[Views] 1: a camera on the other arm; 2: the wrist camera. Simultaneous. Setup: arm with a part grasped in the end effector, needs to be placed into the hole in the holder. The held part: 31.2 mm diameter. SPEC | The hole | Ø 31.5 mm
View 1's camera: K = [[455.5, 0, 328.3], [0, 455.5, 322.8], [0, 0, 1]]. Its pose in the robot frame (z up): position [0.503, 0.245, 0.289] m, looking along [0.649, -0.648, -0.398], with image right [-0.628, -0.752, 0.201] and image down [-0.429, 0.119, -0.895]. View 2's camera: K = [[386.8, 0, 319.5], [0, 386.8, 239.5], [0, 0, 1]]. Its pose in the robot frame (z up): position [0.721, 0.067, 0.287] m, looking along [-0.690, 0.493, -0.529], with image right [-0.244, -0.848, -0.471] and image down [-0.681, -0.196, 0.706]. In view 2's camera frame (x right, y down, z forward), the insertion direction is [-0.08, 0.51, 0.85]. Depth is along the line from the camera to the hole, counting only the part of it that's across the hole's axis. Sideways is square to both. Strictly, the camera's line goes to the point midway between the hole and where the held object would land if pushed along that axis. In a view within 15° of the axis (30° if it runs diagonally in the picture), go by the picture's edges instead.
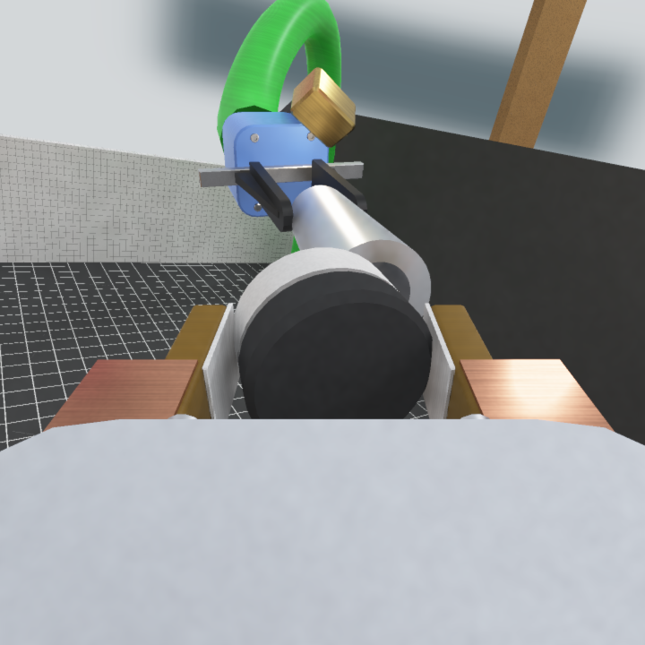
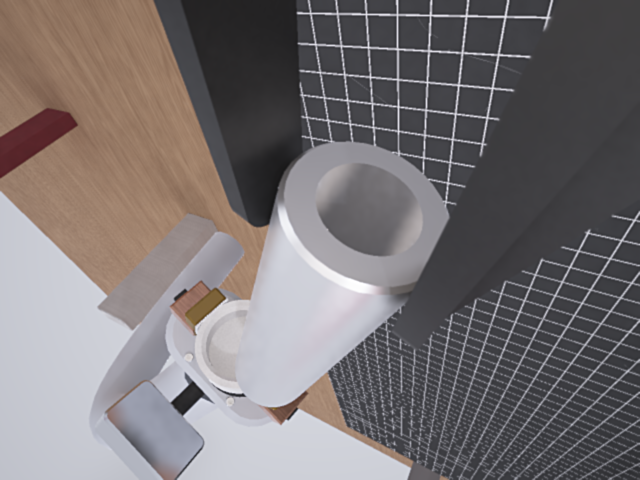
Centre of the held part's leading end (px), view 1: x=377, y=295
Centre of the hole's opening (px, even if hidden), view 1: x=316, y=326
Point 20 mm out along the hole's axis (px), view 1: x=298, y=291
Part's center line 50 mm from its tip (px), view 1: x=343, y=249
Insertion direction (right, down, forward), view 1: [0.27, 0.49, -0.83]
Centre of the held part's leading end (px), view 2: x=273, y=366
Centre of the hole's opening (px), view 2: x=240, y=341
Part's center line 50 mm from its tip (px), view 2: x=296, y=327
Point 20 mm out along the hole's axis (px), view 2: x=236, y=327
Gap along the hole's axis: 12.4 mm
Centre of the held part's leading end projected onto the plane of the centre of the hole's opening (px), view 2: x=274, y=372
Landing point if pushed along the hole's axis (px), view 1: x=394, y=315
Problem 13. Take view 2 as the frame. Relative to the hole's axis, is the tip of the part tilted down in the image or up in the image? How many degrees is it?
0 deg
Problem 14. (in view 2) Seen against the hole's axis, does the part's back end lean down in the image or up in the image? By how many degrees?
0 deg
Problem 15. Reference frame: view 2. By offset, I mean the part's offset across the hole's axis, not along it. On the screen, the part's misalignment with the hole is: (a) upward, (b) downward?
(b) downward
